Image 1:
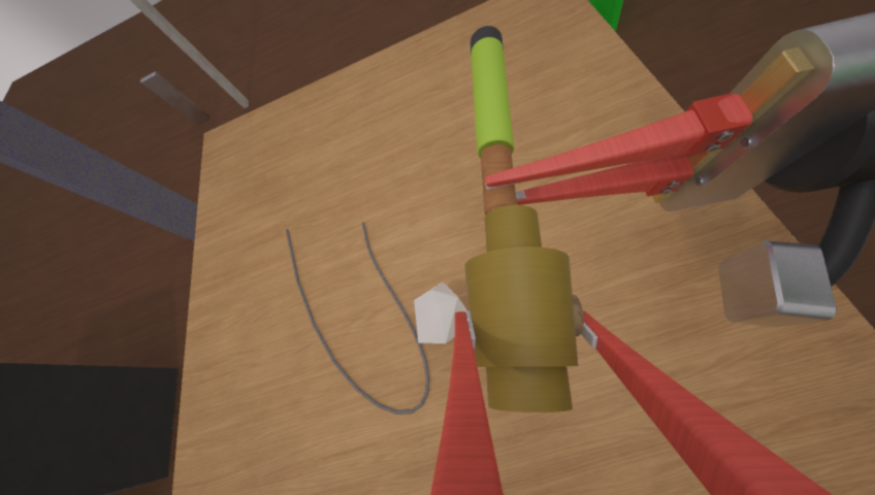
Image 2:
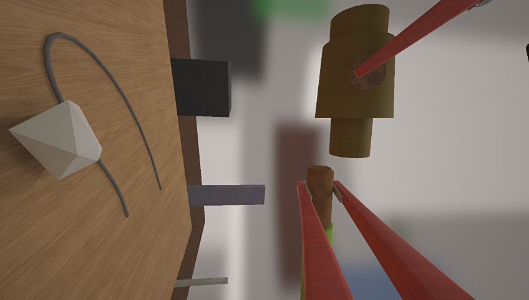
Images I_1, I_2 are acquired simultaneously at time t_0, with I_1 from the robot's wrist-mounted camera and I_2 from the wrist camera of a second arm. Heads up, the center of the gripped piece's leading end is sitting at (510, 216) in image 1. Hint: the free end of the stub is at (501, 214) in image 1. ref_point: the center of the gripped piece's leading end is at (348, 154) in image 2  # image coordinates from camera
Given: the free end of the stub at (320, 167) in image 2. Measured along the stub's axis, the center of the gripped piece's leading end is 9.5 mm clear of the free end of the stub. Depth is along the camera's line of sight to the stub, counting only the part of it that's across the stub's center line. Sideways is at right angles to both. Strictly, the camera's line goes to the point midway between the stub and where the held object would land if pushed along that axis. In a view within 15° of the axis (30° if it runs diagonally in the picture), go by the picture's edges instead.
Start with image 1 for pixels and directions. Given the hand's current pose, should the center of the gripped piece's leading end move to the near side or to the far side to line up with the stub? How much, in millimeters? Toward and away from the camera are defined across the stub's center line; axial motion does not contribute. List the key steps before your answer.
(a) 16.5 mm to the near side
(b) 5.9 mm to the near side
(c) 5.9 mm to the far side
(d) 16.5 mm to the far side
Image 1: leading end at (510, 216), stub at (501, 214)
Image 2: leading end at (348, 154), stub at (320, 167)
Let g be the gap along the axis, d the offset away from image 1's camera, and s the offset to the right in image 1
s ≈ 4.4 mm
In image 1 it looks 1.4 mm out along the axis: 0.9 g + 0.43 d - 0.01 s = 1.4
In image 2 it looks 17.0 mm across the axis (right is positive): -0.93 d + 0.37 s = 17.0
Solving: g = 9.5 mm, d = -16.5 mm
Final answer: d
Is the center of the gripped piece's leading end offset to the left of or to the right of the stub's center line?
right
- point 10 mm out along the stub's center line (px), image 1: (502, 232)
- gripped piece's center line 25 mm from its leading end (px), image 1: (515, 268)
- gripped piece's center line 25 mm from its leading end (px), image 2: (351, 115)
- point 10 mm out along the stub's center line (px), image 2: (321, 152)
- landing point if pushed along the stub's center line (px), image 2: (347, 168)
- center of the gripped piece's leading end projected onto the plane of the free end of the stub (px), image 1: (508, 198)
